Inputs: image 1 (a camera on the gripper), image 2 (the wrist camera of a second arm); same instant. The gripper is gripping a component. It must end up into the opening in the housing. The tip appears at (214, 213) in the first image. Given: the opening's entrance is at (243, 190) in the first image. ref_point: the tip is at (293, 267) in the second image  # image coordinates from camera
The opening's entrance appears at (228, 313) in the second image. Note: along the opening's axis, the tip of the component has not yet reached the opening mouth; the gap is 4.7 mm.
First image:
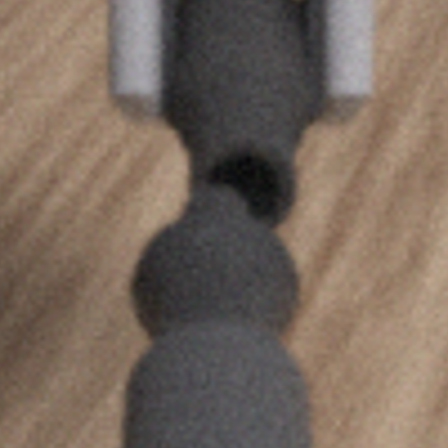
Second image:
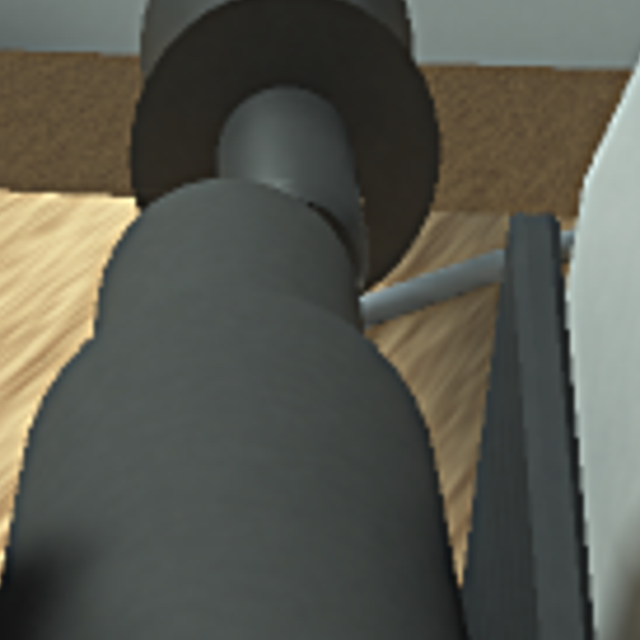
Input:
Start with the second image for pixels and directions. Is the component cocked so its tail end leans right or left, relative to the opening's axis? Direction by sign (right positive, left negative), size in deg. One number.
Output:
0
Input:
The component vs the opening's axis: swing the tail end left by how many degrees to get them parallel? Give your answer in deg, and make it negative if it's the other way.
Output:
0
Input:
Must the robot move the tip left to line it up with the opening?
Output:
yes
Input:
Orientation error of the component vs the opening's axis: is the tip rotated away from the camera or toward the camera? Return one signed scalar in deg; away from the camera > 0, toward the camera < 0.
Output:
0
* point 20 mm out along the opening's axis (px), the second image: (228, 150)
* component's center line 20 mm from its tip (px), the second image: (281, 117)
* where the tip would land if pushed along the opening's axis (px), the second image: (296, 310)
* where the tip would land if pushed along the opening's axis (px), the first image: (214, 189)
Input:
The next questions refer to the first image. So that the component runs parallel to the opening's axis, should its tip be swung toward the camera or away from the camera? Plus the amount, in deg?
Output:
0°
